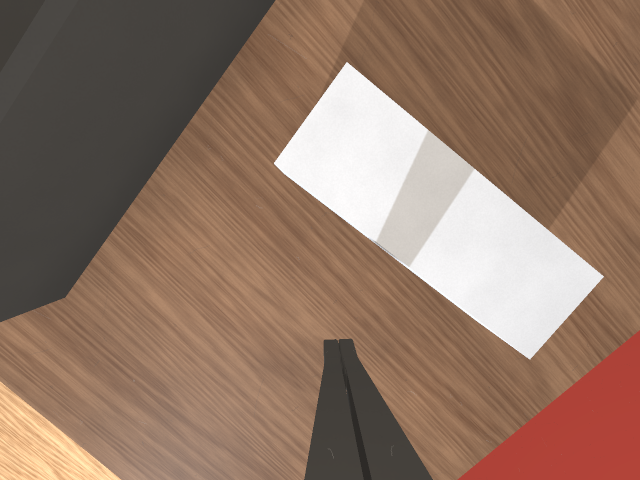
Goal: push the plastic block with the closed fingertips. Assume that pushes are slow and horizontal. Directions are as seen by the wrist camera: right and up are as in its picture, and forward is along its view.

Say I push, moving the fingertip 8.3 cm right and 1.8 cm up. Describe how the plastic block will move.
It slides, and turns counterclockwise by about 15° (seen from above).
